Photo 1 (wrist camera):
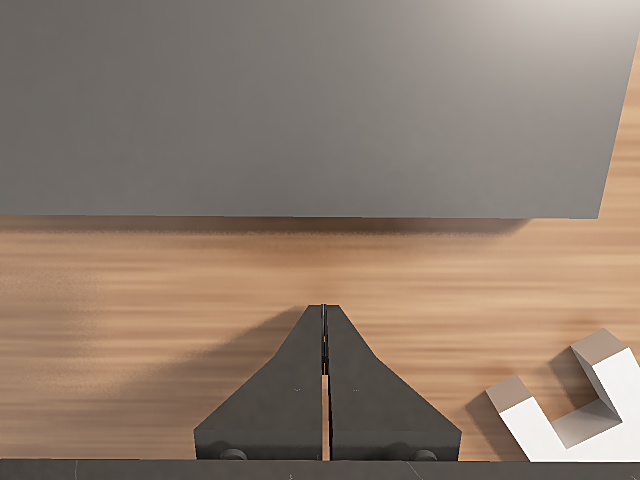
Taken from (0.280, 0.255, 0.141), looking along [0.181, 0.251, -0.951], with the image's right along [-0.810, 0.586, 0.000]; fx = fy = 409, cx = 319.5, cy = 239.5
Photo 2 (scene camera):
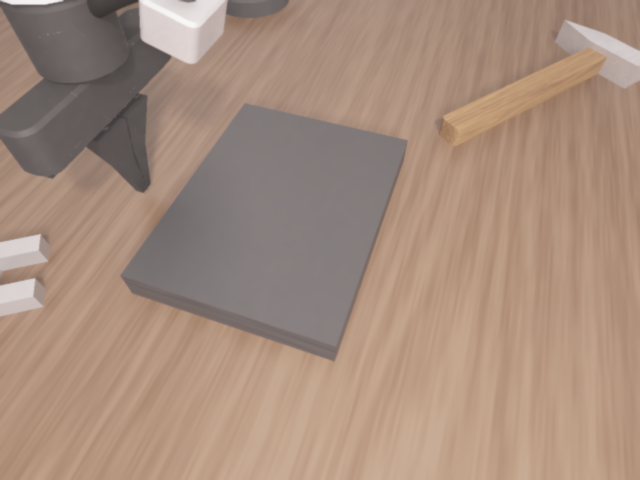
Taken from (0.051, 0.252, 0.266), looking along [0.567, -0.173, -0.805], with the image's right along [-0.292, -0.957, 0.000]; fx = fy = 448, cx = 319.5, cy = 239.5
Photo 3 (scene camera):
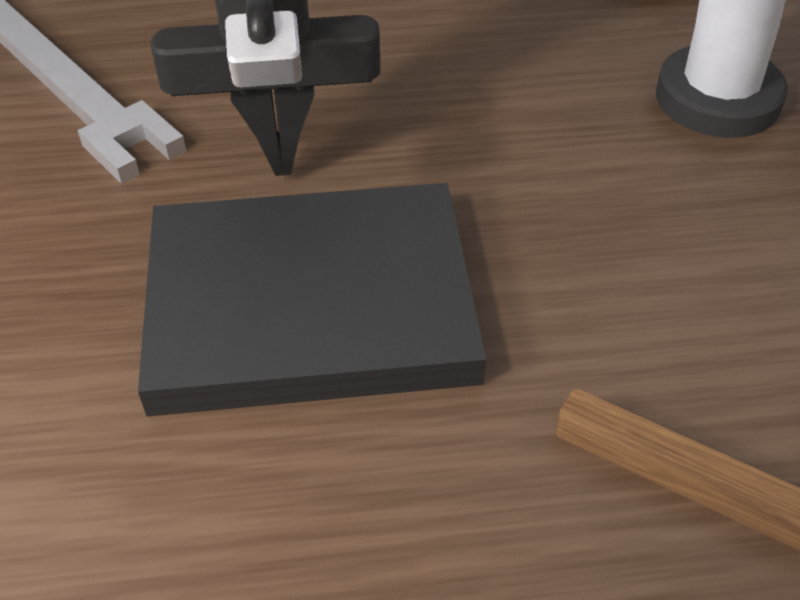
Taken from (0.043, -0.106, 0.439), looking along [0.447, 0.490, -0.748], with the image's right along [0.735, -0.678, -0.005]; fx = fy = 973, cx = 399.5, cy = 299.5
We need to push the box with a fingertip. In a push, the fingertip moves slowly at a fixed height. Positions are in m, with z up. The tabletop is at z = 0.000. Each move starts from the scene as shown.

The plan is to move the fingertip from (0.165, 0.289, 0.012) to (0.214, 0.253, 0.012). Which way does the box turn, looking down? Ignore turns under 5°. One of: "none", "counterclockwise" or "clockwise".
none

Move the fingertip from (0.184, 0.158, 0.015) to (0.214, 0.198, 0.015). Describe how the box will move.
It slides, and turns clockwise by about 5° (seen from above).

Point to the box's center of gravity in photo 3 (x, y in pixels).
(309, 290)

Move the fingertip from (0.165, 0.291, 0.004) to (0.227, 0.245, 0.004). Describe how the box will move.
It slides along with almost no turn.

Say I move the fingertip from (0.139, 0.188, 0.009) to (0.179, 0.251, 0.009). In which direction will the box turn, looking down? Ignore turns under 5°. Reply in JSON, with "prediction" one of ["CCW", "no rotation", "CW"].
{"prediction": "CW"}

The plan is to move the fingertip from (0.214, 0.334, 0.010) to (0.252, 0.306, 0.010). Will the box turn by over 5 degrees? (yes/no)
yes

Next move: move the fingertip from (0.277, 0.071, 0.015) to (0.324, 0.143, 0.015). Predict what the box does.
It slides, and turns counterclockwise by about 20° (seen from above).

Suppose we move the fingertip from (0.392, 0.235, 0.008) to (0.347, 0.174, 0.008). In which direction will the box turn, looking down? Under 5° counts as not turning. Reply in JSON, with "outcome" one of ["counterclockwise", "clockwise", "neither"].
{"outcome": "clockwise"}

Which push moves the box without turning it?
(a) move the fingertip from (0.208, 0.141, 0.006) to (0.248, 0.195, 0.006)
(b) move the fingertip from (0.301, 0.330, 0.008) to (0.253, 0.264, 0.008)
(a)

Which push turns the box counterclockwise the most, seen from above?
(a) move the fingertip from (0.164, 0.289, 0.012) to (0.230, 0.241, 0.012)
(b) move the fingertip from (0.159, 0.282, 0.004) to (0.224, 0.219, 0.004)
(b)

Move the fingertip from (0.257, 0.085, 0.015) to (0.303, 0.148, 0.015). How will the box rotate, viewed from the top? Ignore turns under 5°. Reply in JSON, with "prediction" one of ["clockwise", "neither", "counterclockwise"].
{"prediction": "counterclockwise"}

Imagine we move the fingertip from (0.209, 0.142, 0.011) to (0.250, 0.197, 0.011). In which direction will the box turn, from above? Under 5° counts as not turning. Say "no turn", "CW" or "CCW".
no turn

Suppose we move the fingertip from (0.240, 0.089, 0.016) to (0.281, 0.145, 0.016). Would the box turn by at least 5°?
Yes.
